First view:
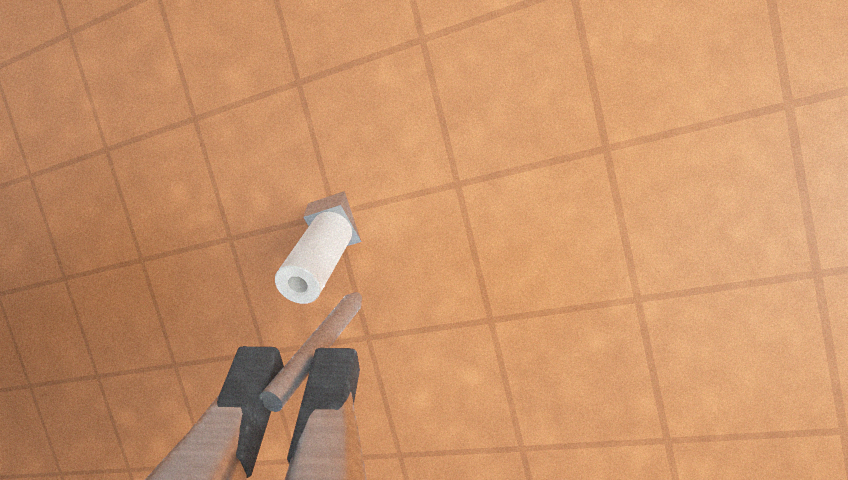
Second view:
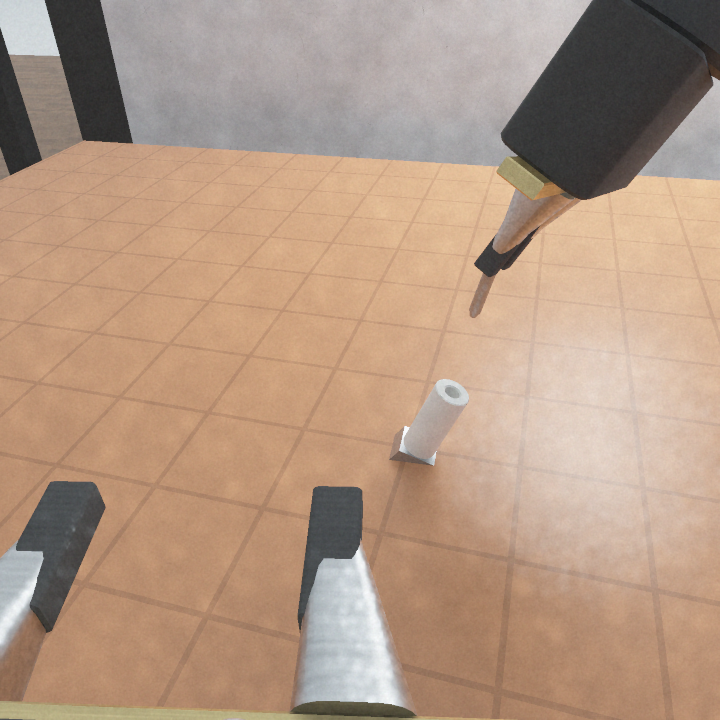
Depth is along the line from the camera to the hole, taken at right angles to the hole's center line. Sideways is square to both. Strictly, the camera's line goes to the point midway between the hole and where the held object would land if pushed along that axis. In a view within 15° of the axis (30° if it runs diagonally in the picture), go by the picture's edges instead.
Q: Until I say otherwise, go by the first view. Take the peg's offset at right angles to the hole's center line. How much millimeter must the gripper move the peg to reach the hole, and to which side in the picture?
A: 17 mm to the left
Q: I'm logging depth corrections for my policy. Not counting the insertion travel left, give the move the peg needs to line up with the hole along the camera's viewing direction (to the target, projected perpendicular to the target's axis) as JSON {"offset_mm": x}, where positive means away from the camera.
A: {"offset_mm": 26}
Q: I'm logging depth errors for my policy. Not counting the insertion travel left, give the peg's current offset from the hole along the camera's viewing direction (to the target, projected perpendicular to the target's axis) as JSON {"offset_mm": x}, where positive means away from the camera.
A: {"offset_mm": -26}
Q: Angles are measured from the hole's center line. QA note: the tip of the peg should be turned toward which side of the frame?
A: Left
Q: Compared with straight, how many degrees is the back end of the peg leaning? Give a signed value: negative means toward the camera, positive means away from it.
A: -2°
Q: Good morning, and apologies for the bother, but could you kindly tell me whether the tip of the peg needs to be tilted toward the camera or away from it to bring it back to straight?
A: Toward
